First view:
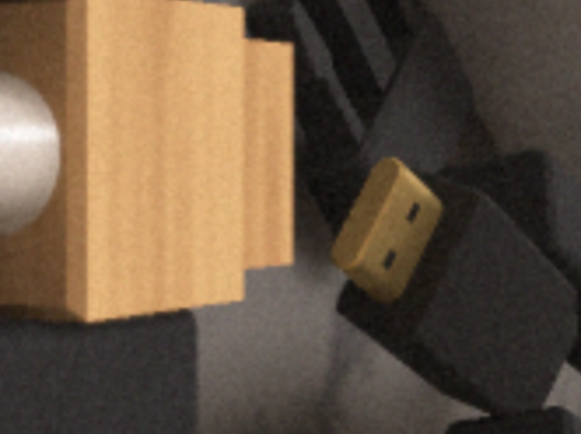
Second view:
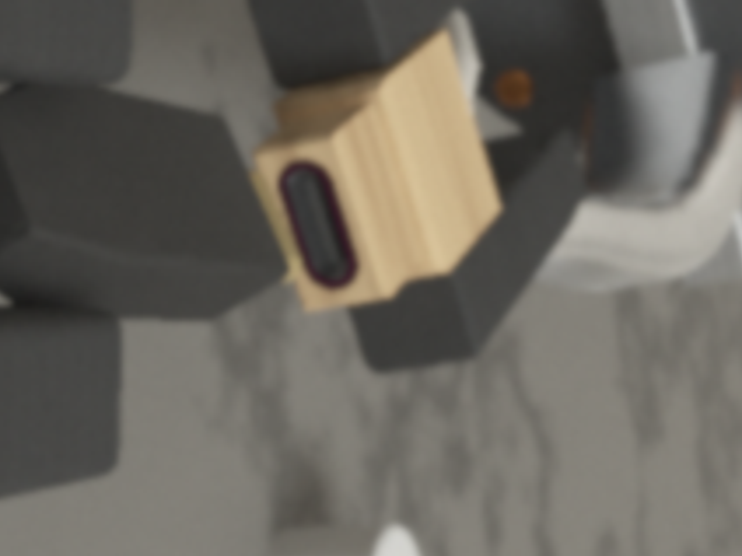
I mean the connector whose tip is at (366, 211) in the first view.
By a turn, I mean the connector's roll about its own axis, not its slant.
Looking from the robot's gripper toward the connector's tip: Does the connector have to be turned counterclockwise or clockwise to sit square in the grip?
clockwise

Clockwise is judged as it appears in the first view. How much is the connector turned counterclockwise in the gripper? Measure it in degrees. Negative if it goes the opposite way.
-30

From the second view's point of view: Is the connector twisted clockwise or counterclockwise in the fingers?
counterclockwise
